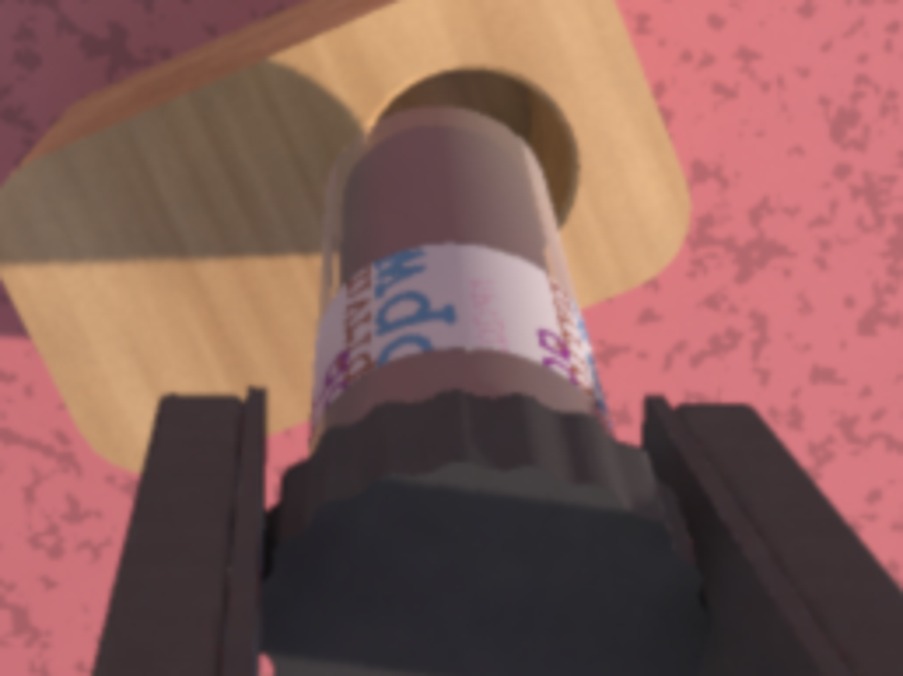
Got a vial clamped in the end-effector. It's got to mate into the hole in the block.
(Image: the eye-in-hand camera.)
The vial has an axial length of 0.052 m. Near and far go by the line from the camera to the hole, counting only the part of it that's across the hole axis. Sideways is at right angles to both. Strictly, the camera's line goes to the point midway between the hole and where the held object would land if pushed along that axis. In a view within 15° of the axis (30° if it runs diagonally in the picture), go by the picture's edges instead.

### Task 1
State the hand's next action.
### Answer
Tilt the vial's tail end 9.0° right and 11.4° closer to the camera, pivoting on its tip. Shift the vial 4.5 mm right and 2.2 mm farther from the camera. Then guide it straight in.
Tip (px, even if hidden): [434, 198]
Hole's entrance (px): [467, 173]
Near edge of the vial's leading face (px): [394, 119]
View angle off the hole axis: 19.1°
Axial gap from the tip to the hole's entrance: 9.5 mm
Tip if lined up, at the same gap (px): [481, 199]
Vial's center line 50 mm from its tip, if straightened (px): [533, 452]
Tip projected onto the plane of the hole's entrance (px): [424, 172]
